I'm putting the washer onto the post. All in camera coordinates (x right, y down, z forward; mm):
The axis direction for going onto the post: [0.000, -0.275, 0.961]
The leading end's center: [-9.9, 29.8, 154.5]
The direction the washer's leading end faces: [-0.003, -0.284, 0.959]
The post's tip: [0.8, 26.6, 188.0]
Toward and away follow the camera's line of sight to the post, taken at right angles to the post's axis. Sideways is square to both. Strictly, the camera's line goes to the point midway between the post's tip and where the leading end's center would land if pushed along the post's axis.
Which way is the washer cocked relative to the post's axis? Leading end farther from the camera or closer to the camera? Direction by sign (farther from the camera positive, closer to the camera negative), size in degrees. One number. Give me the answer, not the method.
-1
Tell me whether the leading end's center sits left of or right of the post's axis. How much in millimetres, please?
left, 11 mm
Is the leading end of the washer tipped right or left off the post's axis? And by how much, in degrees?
0 deg
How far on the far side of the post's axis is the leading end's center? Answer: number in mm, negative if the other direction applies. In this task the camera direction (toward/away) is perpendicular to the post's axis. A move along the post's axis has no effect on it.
-5
